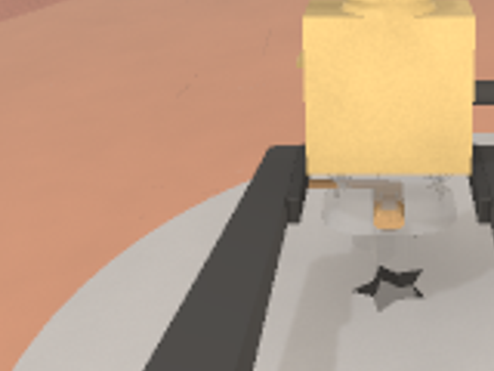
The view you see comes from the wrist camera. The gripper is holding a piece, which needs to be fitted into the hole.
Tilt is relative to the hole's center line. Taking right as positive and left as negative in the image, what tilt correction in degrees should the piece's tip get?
7°

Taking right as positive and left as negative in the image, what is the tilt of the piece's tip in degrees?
-7°

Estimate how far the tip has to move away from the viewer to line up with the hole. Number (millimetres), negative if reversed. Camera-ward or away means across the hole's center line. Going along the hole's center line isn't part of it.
-6.2

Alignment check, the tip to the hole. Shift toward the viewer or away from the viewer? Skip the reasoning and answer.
Toward

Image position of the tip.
(389, 246)

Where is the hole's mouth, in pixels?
(391, 286)

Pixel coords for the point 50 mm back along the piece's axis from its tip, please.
(389, 19)

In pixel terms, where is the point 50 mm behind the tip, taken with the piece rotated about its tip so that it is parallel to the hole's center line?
(358, 20)

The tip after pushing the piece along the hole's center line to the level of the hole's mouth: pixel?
(391, 268)

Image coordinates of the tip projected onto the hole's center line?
(388, 263)
